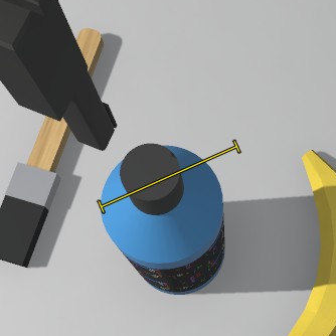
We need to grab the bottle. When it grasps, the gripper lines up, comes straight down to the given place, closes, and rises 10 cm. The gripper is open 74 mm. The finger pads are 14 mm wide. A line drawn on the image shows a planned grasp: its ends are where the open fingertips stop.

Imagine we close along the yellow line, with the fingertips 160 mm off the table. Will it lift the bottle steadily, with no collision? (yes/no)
yes
